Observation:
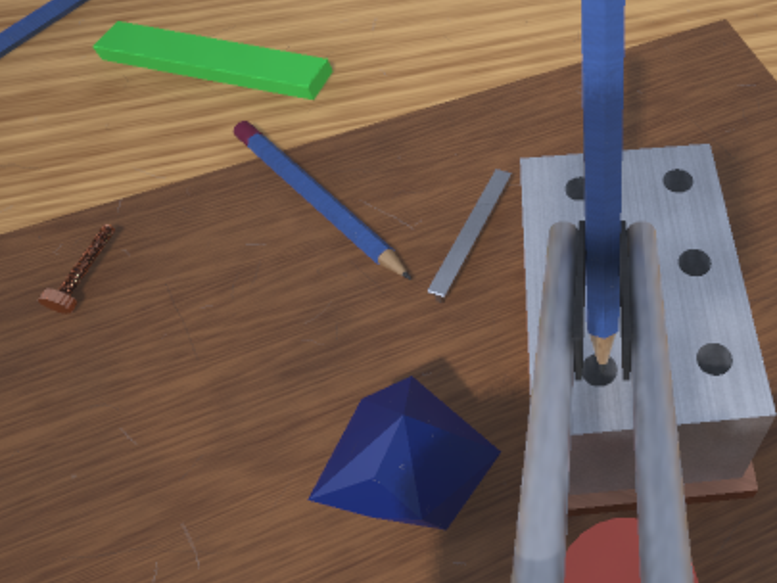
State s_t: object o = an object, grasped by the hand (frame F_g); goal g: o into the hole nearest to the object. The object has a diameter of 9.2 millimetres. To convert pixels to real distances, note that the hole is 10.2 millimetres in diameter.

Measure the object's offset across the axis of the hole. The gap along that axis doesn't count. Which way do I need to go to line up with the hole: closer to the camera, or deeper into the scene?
Deeper into the scene.

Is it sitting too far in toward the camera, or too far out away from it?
Too far in toward the camera

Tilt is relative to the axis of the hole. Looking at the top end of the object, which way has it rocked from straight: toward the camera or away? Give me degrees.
Away from the camera, 20°

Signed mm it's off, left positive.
-0.9 mm
